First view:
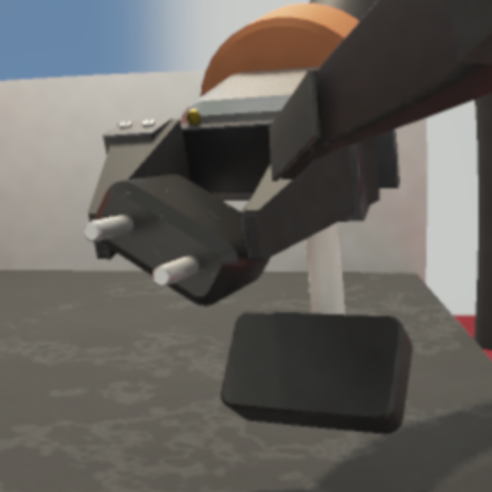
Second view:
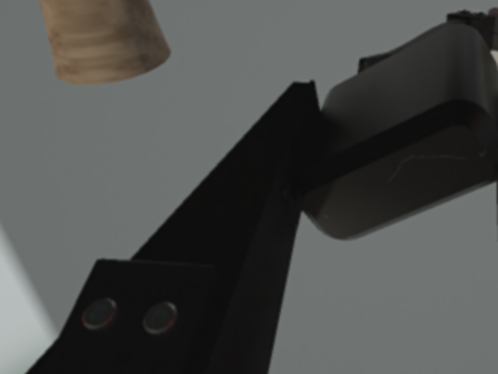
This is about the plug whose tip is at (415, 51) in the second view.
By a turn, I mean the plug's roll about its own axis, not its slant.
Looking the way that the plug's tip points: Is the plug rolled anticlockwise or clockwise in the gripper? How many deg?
31° anticlockwise
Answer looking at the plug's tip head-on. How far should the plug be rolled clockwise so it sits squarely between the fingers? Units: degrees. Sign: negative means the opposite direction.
-31
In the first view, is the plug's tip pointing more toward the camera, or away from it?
toward
